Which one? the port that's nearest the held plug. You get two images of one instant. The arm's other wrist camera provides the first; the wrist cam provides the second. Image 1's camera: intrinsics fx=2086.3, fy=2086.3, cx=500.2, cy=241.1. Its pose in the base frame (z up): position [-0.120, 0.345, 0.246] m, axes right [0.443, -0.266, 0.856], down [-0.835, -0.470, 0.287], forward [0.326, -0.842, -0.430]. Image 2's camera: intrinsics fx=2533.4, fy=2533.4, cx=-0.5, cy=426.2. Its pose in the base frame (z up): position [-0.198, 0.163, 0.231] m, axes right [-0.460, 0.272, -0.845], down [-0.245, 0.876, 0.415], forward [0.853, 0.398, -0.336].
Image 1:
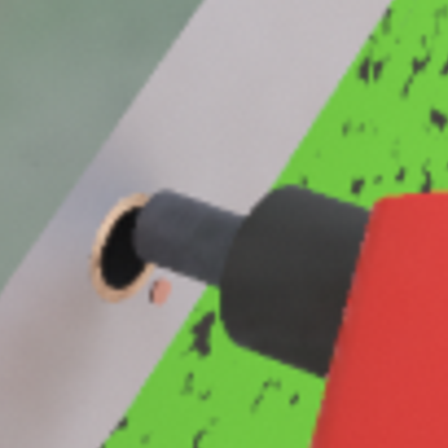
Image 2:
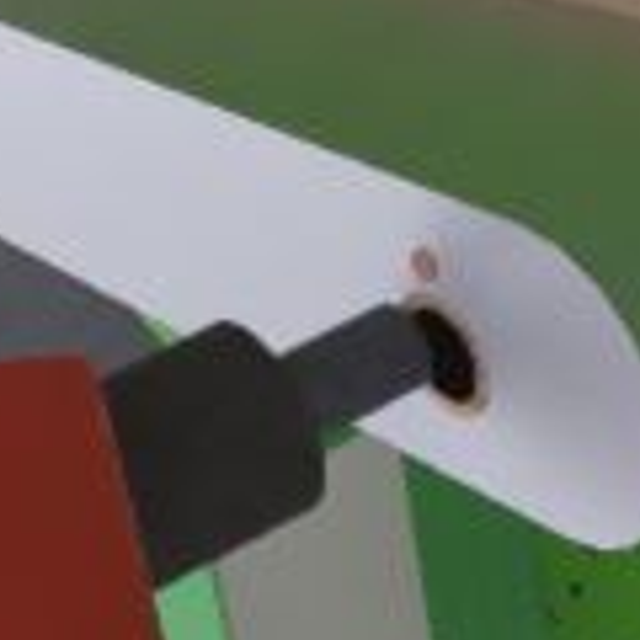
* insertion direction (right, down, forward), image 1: [-0.86, -0.29, 0.43]
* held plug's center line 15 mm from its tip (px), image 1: (318, 283)
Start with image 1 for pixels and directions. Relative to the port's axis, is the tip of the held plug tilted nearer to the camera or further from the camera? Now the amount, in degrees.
0 degrees
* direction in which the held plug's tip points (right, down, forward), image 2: [0.85, -0.42, 0.34]
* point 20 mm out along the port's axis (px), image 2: (158, 501)
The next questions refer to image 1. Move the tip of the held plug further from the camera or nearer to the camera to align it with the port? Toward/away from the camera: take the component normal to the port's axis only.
nearer
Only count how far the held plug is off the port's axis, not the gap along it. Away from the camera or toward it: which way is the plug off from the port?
away
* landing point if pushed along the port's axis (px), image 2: (415, 338)
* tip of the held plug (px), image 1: (149, 222)
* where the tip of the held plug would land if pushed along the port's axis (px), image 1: (147, 222)
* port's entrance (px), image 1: (127, 248)
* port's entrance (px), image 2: (442, 354)
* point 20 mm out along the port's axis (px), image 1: (357, 332)
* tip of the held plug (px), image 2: (413, 339)
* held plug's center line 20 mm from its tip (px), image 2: (131, 483)
